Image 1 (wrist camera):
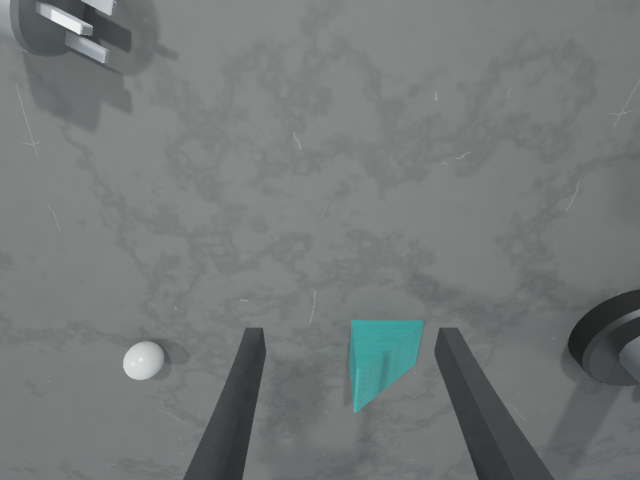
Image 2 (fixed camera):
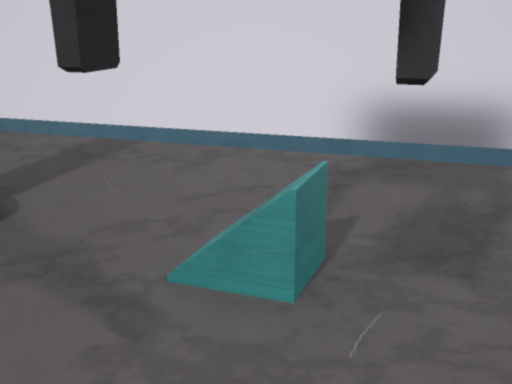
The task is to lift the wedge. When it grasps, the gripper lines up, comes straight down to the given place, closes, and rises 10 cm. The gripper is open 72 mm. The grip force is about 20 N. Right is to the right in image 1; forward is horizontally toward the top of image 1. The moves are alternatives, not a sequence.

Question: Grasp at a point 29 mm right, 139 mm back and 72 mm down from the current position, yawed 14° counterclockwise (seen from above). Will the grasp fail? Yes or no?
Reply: Yes

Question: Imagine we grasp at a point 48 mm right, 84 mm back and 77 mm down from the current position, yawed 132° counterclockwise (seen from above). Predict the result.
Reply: It slips out of the fingers as they lift.

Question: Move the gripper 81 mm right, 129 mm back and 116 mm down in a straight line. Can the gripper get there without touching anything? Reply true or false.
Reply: false
